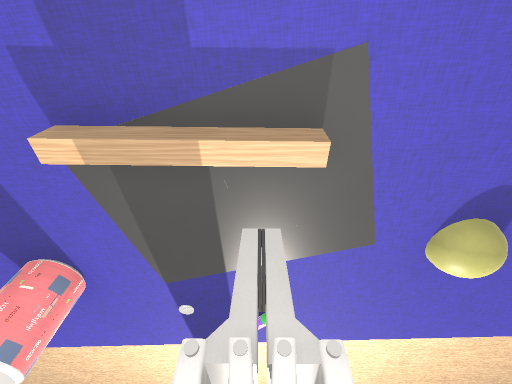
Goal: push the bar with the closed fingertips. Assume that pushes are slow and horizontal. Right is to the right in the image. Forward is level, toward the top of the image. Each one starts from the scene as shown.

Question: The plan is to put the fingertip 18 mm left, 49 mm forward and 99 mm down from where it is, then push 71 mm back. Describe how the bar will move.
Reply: It slides, and turns clockwise by about 30° (seen from above).

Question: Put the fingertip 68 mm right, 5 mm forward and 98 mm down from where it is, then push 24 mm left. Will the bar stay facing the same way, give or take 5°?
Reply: Yes

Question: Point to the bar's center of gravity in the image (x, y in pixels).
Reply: (185, 145)

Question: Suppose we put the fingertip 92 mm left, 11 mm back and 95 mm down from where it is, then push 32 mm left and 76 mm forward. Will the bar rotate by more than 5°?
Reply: Yes.

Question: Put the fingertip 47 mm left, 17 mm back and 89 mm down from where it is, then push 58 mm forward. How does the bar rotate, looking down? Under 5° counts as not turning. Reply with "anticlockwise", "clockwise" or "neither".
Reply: anticlockwise

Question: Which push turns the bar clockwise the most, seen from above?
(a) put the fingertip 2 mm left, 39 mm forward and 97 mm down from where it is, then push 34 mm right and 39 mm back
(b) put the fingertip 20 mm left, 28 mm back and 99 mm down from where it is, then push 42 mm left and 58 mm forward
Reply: (a)

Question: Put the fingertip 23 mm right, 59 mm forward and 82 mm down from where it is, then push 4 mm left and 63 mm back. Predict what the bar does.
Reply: It slides, and turns clockwise by about 15° (seen from above).

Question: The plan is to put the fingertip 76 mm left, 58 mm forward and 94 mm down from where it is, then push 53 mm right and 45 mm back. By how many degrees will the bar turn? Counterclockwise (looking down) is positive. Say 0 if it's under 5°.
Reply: -9

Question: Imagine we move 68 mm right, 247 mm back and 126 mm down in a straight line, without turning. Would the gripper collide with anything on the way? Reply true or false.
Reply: true
